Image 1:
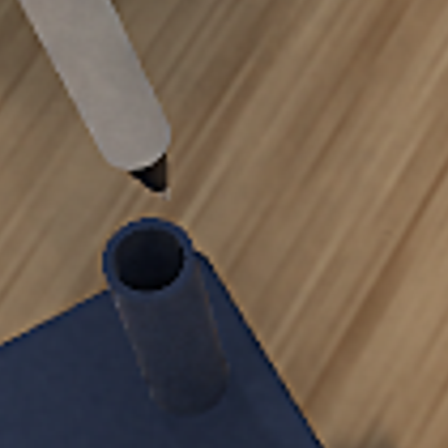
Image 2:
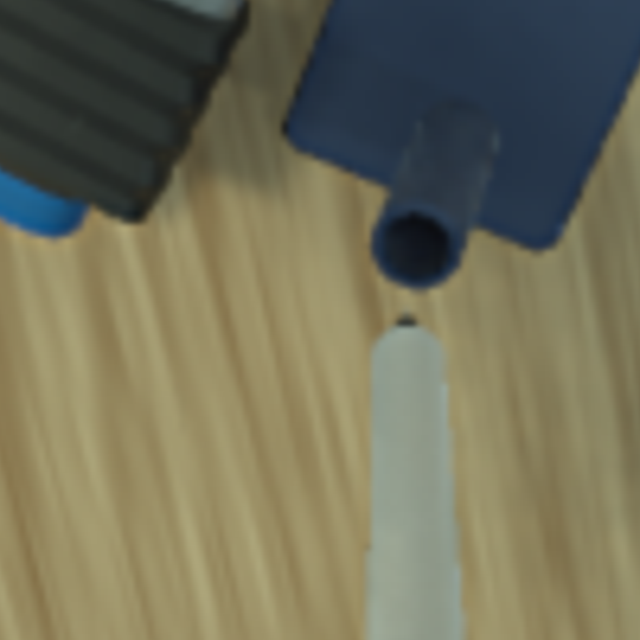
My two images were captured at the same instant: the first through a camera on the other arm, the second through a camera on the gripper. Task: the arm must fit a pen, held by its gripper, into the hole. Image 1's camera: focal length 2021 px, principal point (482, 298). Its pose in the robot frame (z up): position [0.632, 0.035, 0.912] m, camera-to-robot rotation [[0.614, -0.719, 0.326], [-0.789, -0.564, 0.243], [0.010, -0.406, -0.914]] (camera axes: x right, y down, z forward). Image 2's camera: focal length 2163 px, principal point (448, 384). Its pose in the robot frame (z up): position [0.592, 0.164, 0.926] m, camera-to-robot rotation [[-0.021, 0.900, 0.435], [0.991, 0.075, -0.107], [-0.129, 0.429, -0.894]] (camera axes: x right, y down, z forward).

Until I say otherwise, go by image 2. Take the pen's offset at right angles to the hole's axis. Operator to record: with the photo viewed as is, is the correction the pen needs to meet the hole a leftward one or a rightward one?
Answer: Leftward
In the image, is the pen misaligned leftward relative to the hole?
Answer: No
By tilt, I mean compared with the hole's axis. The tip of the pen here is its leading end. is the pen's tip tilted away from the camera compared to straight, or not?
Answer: yes
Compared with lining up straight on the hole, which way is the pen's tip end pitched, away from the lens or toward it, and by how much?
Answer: Away from the lens, 4°
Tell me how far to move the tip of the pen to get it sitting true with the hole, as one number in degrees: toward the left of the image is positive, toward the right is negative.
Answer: -8°
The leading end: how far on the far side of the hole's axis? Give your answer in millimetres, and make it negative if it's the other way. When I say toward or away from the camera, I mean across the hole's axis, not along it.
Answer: 5
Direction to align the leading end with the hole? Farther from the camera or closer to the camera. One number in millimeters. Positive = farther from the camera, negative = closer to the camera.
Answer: -5
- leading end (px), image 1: (165, 198)
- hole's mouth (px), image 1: (148, 259)
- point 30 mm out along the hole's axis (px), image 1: (110, 144)
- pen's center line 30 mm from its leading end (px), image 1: (92, 54)
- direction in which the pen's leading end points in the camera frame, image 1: [0.13, 0.48, 0.87]
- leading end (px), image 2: (406, 314)
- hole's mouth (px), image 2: (416, 246)
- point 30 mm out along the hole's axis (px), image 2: (377, 349)
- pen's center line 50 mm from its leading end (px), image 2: (412, 512)
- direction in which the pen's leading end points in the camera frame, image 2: [-0.03, -0.42, 0.91]
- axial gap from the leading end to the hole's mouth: 9 mm
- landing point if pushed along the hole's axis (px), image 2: (416, 285)
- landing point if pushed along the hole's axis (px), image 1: (175, 229)
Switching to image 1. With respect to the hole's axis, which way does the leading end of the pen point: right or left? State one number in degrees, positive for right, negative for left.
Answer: 6
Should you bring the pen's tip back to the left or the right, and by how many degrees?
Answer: The left, 6°
